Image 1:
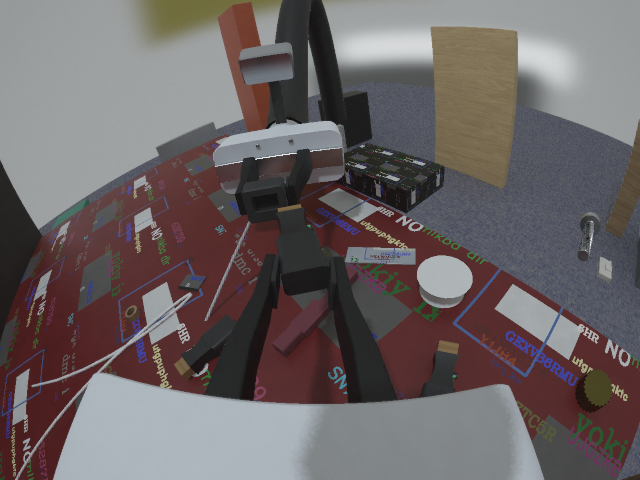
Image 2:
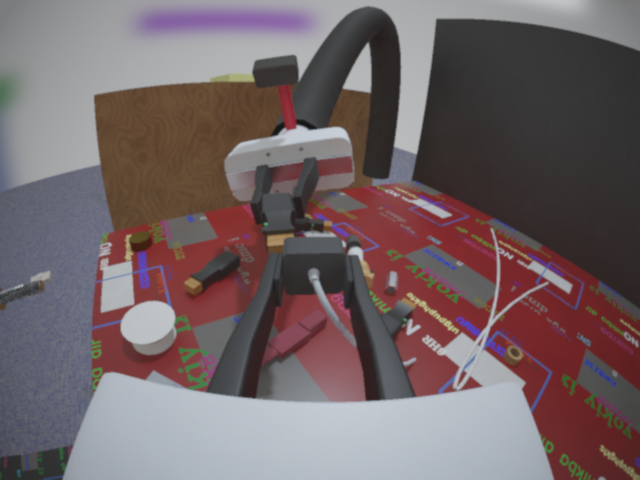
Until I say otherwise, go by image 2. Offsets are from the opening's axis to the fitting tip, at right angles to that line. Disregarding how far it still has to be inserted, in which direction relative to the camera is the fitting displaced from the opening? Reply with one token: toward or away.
away
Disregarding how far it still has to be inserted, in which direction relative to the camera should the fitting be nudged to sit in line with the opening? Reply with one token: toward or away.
toward
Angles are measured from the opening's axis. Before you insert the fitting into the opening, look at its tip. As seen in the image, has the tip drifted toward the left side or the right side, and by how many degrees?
The right side, 5 degrees
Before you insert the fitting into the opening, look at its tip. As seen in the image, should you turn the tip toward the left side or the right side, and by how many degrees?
The left side, 5 degrees
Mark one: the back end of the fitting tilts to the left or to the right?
left
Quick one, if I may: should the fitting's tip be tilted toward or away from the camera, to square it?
Away
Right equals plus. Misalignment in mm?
-17 mm
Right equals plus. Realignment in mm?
17 mm
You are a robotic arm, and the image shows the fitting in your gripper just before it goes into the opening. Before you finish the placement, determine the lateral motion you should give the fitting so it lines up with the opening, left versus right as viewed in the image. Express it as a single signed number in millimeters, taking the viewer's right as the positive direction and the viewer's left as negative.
+17 mm
